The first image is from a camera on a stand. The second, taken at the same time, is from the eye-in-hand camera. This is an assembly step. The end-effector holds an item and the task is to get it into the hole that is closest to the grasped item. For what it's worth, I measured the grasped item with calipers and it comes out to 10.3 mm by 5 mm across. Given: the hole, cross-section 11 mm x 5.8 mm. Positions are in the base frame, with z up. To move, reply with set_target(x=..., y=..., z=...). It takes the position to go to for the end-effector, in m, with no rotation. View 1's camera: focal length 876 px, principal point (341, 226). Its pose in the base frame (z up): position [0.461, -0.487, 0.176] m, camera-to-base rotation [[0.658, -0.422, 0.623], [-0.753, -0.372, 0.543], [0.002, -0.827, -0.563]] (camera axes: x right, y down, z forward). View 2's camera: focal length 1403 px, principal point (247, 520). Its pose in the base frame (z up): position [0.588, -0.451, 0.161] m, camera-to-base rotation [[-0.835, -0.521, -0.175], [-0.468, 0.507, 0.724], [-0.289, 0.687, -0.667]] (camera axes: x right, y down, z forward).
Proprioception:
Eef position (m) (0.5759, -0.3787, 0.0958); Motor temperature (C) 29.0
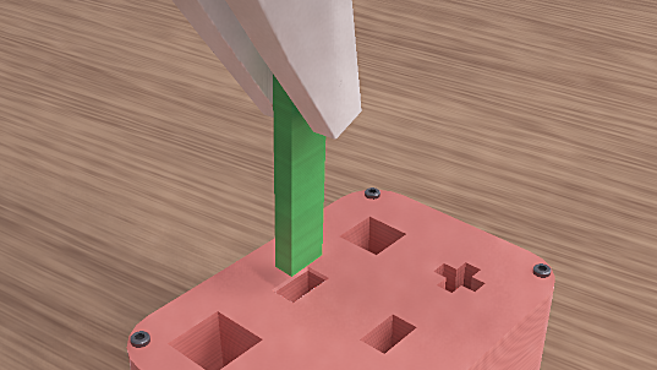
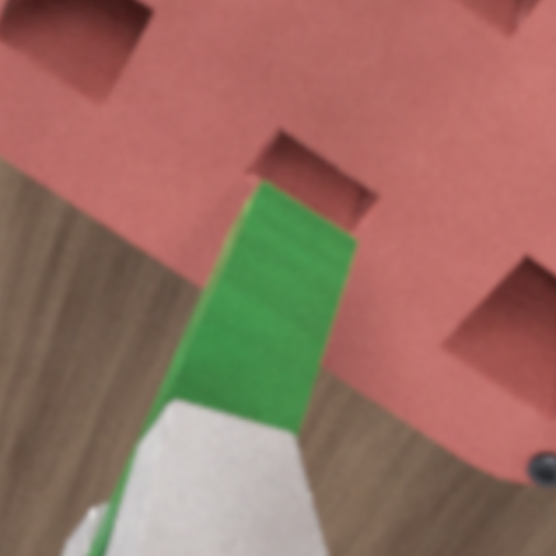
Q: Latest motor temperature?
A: 29.0 C
